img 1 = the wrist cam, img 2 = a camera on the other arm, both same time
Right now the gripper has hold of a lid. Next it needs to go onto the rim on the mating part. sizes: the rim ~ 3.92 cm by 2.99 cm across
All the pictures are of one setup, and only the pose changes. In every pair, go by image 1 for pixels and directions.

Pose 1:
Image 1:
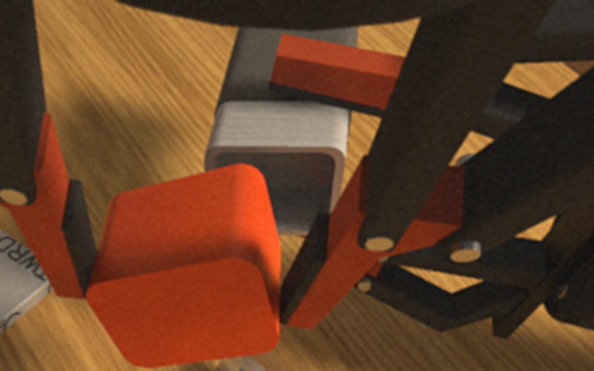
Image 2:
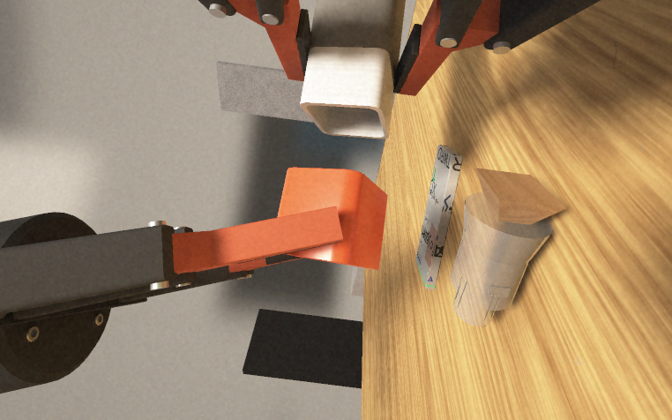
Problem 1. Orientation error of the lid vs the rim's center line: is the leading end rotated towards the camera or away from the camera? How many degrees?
1 degree away

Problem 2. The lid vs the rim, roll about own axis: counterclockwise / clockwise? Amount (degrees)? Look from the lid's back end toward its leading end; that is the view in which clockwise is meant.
12 degrees counterclockwise

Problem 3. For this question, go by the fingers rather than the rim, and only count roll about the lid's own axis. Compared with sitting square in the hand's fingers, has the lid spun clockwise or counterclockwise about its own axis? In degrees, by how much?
23 degrees counterclockwise

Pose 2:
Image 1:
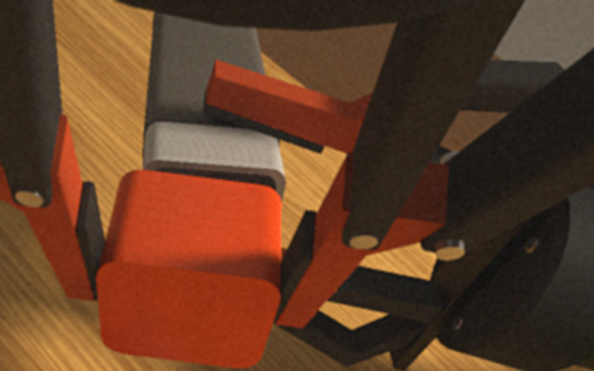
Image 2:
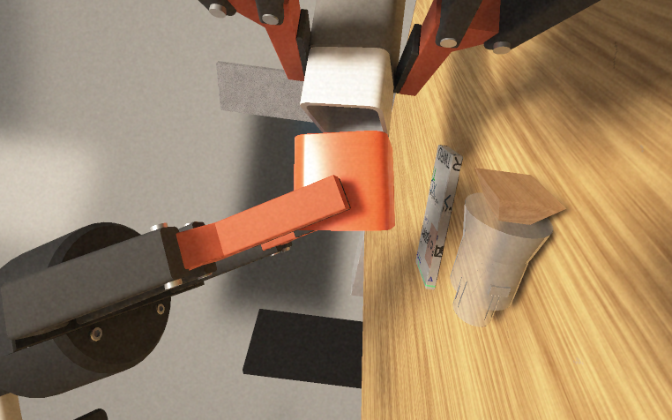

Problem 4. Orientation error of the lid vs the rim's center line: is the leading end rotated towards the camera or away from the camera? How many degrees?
7 degrees towards

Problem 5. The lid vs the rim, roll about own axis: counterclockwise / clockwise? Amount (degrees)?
0 degrees

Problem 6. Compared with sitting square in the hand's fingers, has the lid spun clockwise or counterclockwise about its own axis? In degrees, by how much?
0 degrees

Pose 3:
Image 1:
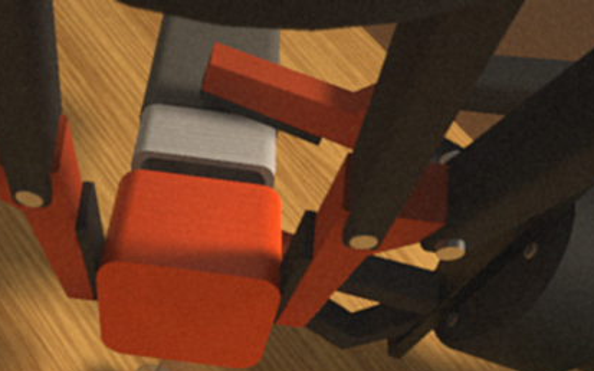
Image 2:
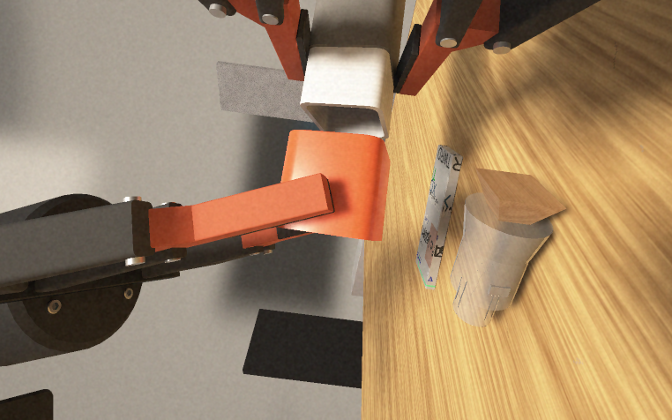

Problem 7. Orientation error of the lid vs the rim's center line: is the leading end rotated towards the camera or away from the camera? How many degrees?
0 degrees

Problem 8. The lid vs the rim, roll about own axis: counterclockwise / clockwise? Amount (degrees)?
0 degrees

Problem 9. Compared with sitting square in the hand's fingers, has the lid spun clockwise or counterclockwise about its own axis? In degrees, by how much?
0 degrees

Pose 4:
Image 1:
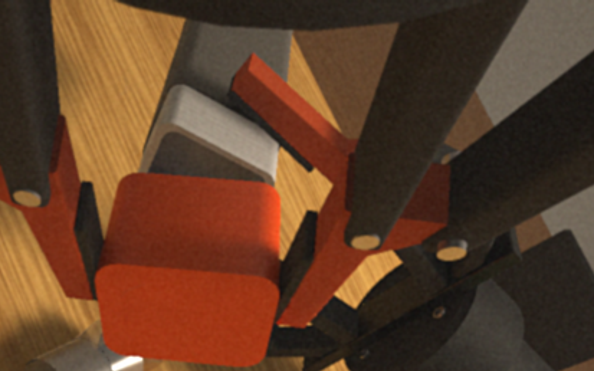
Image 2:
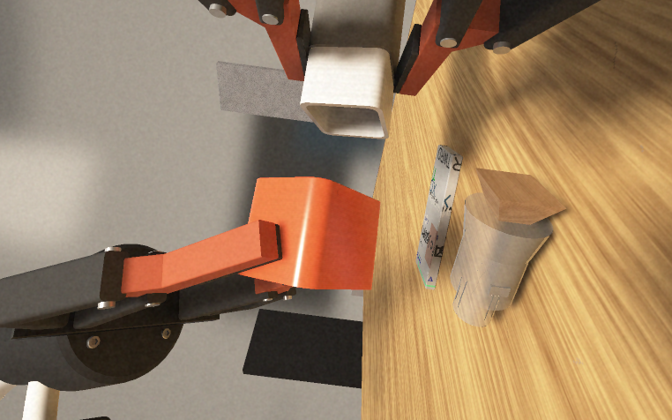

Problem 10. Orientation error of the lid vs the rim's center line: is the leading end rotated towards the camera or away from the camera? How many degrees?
2 degrees towards

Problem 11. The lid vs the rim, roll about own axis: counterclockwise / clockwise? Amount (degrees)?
22 degrees counterclockwise

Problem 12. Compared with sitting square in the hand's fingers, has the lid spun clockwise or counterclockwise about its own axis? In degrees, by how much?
3 degrees counterclockwise

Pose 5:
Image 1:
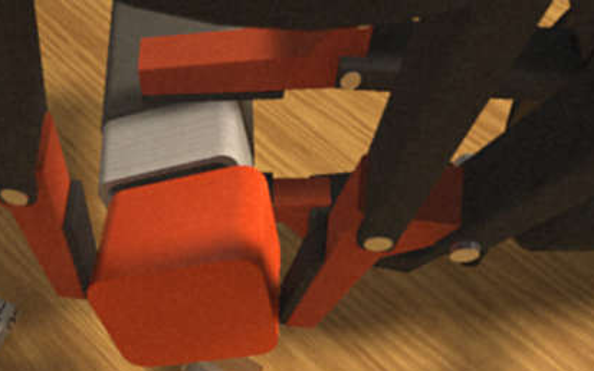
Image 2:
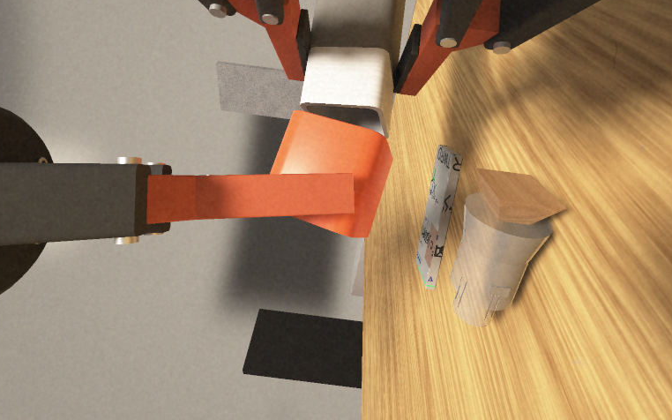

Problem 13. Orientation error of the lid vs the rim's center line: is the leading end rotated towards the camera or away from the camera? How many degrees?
11 degrees away

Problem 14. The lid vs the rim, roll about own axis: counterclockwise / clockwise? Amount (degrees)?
0 degrees

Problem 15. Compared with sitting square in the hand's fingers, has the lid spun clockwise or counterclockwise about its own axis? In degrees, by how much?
22 degrees counterclockwise
